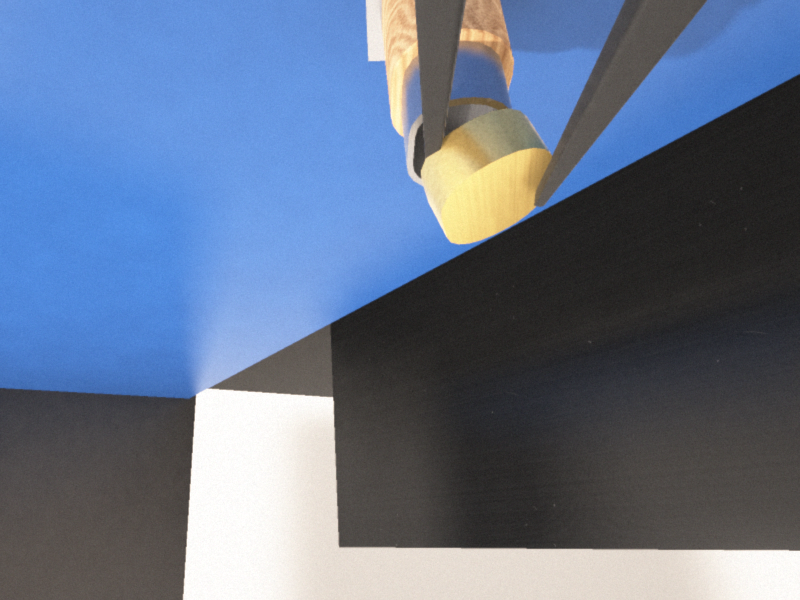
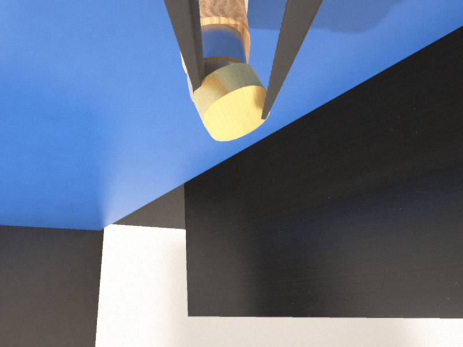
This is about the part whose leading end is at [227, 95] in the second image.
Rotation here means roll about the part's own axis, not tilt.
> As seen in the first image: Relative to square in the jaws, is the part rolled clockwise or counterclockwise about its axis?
Counterclockwise
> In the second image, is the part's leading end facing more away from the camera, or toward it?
Away
